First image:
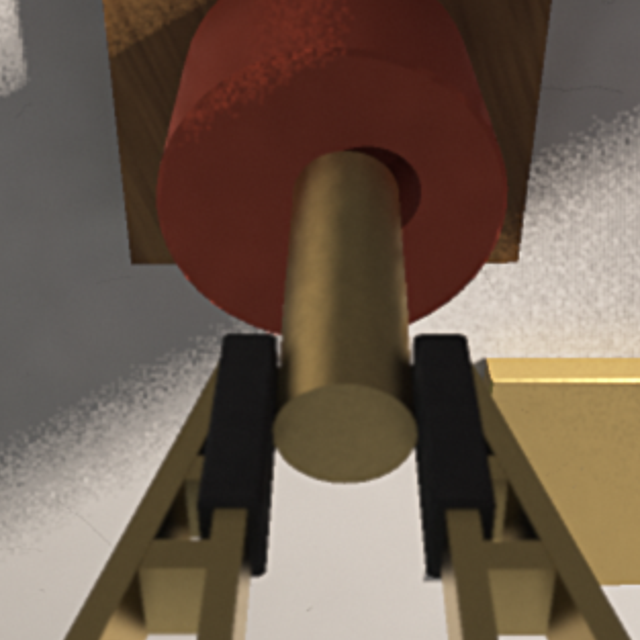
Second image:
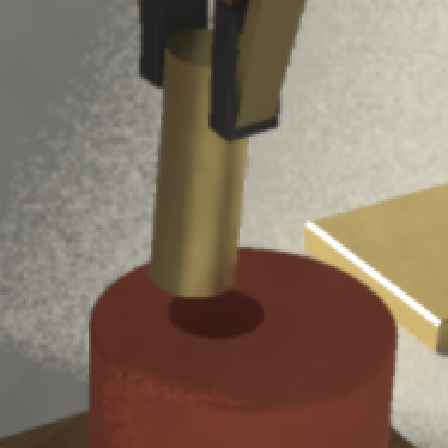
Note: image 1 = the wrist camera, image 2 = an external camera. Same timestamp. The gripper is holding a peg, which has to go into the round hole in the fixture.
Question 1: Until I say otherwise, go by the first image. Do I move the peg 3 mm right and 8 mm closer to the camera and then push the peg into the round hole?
No. That move goes the wrong way. Swing the peg's tail end 2° right, pivoting on its tip. Shift the peg 3 mm right and 8 mm farther from the camera. Then push it straight in.
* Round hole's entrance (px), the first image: (365, 194)
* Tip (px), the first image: (345, 195)
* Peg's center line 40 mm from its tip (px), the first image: (344, 417)
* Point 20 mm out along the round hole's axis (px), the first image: (373, 275)
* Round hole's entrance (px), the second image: (215, 312)
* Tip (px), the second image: (192, 274)
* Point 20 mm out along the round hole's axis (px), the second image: (219, 213)
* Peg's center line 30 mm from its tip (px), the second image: (206, 117)
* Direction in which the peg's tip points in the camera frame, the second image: [-0.11, 0.83, 0.54]
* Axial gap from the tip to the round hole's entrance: 12 mm
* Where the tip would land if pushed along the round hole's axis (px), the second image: (190, 333)
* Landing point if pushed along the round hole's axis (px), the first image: (342, 152)
